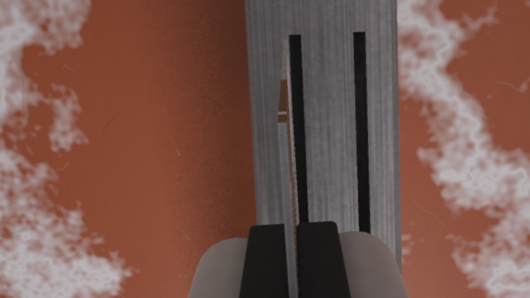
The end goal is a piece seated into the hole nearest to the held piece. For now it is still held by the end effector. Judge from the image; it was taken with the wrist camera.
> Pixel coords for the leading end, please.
[292, 147]

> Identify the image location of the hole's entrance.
[299, 145]

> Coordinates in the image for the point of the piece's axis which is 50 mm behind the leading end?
[294, 229]

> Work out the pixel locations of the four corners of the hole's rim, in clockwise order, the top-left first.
[288, 34], [301, 34], [310, 251], [298, 251]

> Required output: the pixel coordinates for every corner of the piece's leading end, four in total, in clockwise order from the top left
[284, 44], [288, 44], [300, 243], [297, 244]

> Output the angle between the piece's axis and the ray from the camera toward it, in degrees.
16 degrees

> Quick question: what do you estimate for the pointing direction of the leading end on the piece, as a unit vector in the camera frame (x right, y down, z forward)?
[0.01, -0.21, 0.98]

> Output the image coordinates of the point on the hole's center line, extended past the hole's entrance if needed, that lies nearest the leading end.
[298, 149]

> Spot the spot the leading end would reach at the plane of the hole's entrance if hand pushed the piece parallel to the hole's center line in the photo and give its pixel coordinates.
[294, 144]

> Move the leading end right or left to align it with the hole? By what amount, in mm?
Right, 1.4 mm

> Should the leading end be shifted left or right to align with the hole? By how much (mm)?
Right, 1.4 mm

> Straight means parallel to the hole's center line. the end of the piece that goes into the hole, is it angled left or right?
left

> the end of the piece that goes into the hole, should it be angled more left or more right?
right

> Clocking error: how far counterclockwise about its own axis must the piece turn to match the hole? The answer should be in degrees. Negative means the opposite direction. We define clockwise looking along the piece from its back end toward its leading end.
-1

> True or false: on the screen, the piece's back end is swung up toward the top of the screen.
False
